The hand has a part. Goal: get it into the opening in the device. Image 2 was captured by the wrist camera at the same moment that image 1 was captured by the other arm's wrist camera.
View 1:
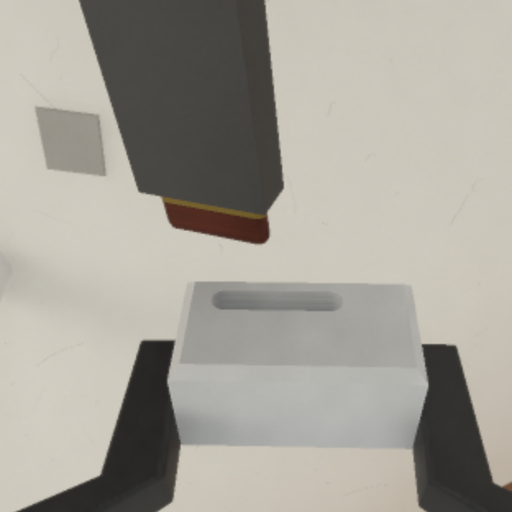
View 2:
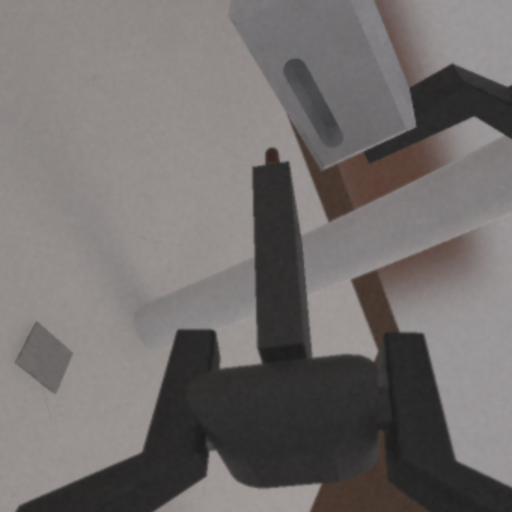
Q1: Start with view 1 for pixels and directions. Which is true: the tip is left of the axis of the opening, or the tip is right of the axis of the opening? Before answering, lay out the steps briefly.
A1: Tip at (218, 231), opening at (277, 300)
Gap along the axis ≈ 2.4 mm
Pushed straight in, it lands at (220, 244)
Its miss has a component of 53.6 px left
Scale that way ≈ 6.47 px/mm
Offset = 53.6 / 6.47 = 8.3 mm
Answer: left

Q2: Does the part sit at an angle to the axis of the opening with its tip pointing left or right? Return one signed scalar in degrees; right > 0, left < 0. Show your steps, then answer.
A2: Tip at (218, 231)
30 mm back along its center line: (176, 26)
If it were straight, that would be at (198, 21)
The difference has a component of 22.0 px left
At about 8.24 px/mm, that's 22.0 / 8.24 = 2.7 mm
Its back end leans asin(2.7 / 30) = 5° that way, so its tip points right
Answer: +5

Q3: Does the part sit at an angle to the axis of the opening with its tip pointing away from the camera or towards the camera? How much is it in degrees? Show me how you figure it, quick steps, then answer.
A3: If it were straight, the part would be seen about 56° from end-on
It's seen about 55° from end-on
Its back end leans 56 - 55 = 1° towards the camera, so its tip points away from the camera
Answer: away, 1°

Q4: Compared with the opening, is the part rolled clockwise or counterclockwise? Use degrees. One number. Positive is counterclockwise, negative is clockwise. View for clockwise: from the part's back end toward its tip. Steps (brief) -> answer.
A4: Across its tip, its midline runs from (173, 222) to (266, 240)
Matched to the opening, that would run from (167, 234) to (270, 228)
So it's rolled about 22° clockwise
Answer: -22

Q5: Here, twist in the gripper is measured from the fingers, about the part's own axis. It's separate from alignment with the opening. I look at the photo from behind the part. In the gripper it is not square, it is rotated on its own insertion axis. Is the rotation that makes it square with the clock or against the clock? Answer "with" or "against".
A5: with

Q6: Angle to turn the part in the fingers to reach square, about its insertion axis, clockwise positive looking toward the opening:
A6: +7°

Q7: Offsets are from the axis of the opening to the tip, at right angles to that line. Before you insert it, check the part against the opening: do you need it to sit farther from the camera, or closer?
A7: Closer

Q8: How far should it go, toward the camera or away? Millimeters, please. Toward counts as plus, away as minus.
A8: +14.6 mm
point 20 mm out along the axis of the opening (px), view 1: (275, 174)
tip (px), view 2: (277, 182)
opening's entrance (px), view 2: (314, 106)
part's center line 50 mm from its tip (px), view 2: (290, 393)
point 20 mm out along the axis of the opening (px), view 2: (315, 172)
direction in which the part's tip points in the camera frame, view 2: [-0.04, -0.84, 0.54]
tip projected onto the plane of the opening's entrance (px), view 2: (277, 174)

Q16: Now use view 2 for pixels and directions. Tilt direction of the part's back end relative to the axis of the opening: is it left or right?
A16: right

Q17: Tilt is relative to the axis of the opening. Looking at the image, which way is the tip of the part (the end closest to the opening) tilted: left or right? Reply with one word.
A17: left
